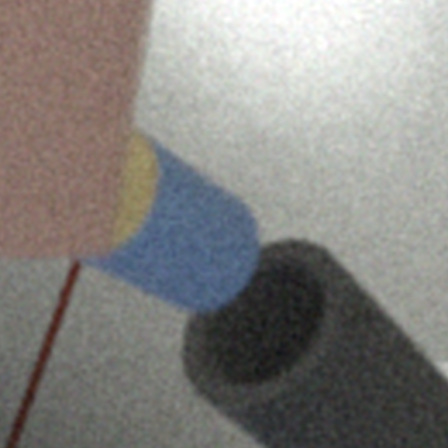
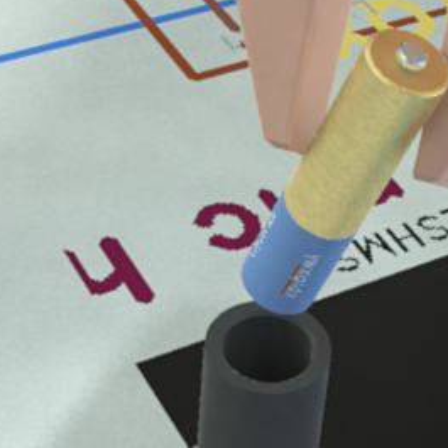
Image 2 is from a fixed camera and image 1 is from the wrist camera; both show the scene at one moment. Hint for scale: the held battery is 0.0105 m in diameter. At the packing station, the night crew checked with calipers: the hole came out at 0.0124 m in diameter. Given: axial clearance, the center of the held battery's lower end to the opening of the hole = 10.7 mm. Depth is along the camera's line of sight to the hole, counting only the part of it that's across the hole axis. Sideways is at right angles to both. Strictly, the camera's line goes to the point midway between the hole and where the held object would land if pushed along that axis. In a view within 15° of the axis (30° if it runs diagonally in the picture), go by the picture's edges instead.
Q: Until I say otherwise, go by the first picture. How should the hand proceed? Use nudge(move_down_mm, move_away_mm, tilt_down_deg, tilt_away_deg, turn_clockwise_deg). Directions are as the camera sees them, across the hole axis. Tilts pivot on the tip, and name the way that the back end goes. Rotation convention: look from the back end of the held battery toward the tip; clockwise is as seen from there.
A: nudge(1.0, 0.4, -7, 16, 0)
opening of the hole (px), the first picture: (260, 321)
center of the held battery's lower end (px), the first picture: (205, 252)
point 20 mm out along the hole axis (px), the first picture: (130, 199)
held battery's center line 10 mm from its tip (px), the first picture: (144, 216)
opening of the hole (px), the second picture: (267, 345)
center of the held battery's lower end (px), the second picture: (277, 282)
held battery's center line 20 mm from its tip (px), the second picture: (332, 190)
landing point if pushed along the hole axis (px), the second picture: (271, 340)
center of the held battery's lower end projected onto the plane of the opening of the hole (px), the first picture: (271, 315)
